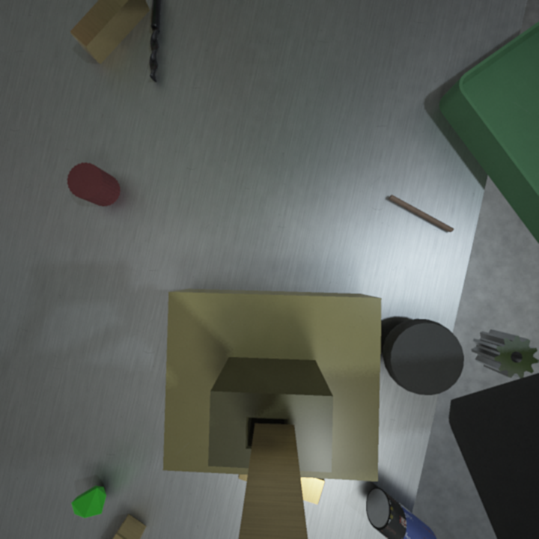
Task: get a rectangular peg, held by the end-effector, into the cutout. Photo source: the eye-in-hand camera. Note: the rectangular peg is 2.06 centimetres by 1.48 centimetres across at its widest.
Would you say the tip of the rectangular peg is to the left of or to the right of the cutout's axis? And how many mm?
4 mm right
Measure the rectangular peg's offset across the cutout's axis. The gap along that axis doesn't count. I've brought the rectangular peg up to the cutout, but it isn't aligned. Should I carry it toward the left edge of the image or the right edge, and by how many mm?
The left edge, 4 mm
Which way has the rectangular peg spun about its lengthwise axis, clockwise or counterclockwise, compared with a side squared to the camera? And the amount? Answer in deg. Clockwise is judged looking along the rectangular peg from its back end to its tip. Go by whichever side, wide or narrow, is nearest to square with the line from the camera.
0°
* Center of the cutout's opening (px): [267, 433]
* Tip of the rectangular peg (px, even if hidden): [274, 436]
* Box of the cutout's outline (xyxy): [247, 418, 287, 449]
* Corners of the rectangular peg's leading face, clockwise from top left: [256, 423], [292, 425], [292, 450], [256, 448]
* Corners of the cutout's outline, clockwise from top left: [247, 418], [287, 420], [286, 449], [247, 447]
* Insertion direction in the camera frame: [0.02, 0.01, 1.00]
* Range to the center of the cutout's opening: 13.6 cm
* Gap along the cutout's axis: 0 mm
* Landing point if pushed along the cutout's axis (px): [274, 436]
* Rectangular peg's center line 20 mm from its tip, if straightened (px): [274, 475]
